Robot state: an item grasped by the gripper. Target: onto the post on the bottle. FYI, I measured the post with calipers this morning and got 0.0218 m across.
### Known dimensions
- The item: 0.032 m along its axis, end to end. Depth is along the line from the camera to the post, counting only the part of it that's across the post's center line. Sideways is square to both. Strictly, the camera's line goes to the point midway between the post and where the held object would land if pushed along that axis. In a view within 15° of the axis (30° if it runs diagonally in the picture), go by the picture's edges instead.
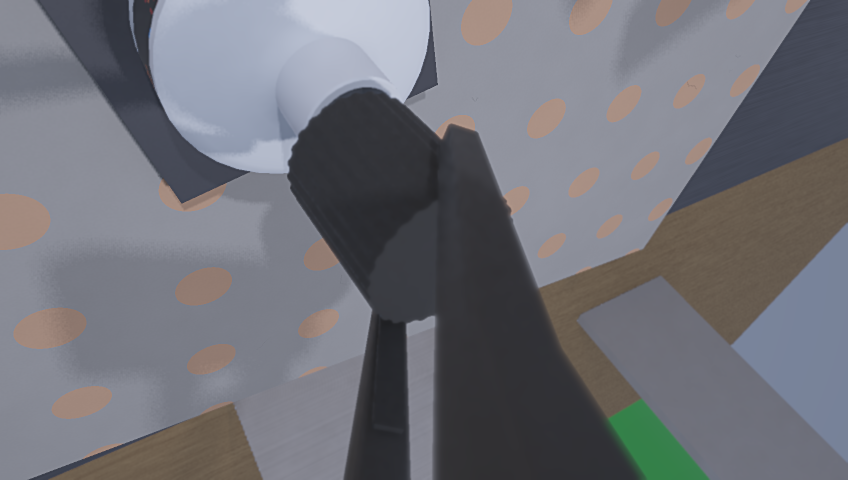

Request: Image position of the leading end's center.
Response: (355, 157)

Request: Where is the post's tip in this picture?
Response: (356, 126)

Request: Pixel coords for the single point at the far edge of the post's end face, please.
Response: (376, 155)

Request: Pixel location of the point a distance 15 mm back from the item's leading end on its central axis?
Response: (393, 201)

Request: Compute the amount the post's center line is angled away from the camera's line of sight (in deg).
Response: 45

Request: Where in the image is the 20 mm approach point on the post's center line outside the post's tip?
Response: (404, 190)

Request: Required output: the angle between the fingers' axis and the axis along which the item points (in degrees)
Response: 32

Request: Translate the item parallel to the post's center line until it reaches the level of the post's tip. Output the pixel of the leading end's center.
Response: (342, 139)

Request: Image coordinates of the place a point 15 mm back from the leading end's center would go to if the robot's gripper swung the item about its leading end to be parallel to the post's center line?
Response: (391, 208)

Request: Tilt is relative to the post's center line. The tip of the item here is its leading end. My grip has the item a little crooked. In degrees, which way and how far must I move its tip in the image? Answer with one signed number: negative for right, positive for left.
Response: -4°

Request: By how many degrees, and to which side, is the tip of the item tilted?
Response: 4° to the left

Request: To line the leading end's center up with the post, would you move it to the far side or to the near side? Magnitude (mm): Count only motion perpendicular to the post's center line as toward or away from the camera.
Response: 0.7 mm to the near side

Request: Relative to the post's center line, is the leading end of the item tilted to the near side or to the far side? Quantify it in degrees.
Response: 4° to the far side

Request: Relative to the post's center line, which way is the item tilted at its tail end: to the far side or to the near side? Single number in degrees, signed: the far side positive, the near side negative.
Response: -4

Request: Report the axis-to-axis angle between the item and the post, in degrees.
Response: 5
